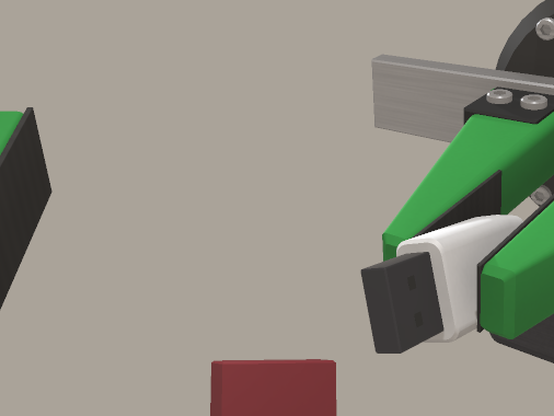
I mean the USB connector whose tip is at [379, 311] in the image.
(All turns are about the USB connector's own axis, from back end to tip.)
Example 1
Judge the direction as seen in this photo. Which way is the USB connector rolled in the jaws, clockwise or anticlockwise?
anticlockwise
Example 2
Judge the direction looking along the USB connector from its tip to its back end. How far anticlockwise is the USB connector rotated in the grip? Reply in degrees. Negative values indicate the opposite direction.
20
